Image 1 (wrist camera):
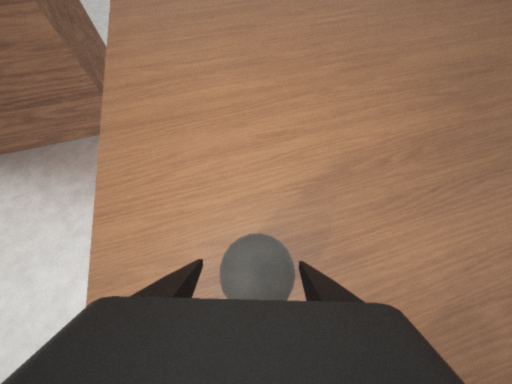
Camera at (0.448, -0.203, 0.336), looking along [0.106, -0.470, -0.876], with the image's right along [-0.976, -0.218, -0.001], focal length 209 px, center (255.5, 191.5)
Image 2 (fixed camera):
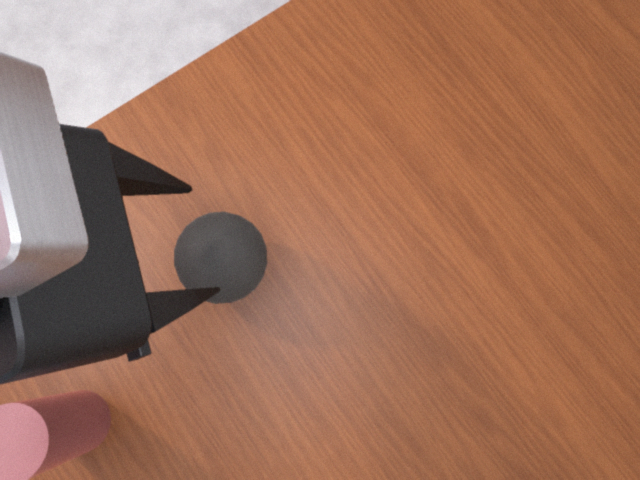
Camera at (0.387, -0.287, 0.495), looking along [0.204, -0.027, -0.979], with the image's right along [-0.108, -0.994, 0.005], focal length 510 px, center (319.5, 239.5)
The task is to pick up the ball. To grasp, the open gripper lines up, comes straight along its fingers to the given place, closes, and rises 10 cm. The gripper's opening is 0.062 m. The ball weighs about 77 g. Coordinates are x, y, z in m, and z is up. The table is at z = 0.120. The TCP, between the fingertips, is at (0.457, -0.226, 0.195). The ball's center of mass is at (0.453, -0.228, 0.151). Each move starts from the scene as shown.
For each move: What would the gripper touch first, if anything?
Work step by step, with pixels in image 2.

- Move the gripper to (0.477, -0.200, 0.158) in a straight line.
Path of the gripper's tip: (203, 239) to (175, 225)
Height above the table: 0.075 m to 0.038 m
After 0.025 m, a finger hits the ball at (199, 279).
Answer: The ball

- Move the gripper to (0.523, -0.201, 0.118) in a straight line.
Path of the gripper's tip: (203, 239) to (187, 180)
Height above the table: 0.075 m to -0.002 m
After 0.021 m, a finger hits the ball at (210, 272).
Answer: The ball

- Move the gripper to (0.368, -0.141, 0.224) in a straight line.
Path of the gripper's tip: (203, 239) to (34, 415)
Height above the table: 0.075 m to 0.104 m
Nothing is in the way.
Answer: Nothing

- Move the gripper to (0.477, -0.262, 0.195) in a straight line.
Path of the gripper's tip: (203, 239) to (261, 201)
Height above the table: 0.075 m to 0.075 m
Nothing is in the way.
Answer: Nothing

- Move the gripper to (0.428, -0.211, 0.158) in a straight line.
Path of the gripper's tip: (203, 239) to (196, 296)
Height above the table: 0.075 m to 0.038 m
After 0.032 m, a finger hits the ball at (184, 233).
Answer: The ball
